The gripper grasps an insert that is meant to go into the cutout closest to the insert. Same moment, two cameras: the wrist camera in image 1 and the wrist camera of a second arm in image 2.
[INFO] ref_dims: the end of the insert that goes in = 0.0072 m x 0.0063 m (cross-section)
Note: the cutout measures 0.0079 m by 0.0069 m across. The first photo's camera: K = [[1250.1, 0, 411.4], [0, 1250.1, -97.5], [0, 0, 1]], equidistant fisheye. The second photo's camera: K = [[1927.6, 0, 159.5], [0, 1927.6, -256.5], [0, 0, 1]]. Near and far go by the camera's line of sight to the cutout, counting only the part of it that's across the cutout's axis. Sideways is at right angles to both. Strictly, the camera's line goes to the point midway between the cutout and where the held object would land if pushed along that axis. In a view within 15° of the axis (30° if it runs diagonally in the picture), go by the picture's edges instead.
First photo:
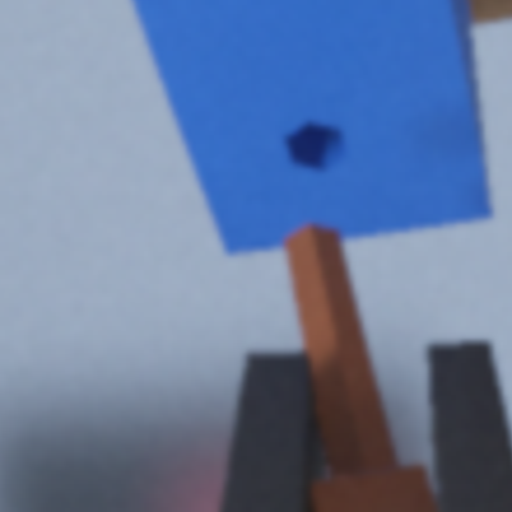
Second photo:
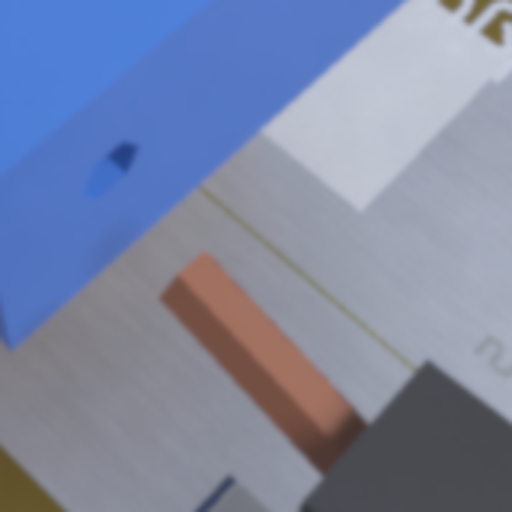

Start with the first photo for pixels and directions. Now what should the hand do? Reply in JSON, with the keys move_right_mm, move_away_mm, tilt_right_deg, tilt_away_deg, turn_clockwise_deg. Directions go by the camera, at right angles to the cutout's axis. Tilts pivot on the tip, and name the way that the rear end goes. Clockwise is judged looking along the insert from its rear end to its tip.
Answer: {"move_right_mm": -0.3, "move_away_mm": -2.9, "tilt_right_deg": -10, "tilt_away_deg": 3, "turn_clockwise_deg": -8}
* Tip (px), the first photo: [313, 246]
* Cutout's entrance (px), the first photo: [316, 146]
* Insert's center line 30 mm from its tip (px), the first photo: [360, 458]
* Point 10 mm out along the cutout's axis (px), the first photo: [312, 204]
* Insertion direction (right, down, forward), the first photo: [-0.02, -0.49, 0.87]
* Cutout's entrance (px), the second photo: [110, 170]
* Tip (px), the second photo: [183, 275]
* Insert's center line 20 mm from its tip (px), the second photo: [330, 432]
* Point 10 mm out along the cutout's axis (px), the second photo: [178, 234]
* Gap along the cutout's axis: 13.7 mm
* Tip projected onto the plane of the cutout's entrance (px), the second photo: [89, 185]
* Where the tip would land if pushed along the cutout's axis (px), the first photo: [317, 165]
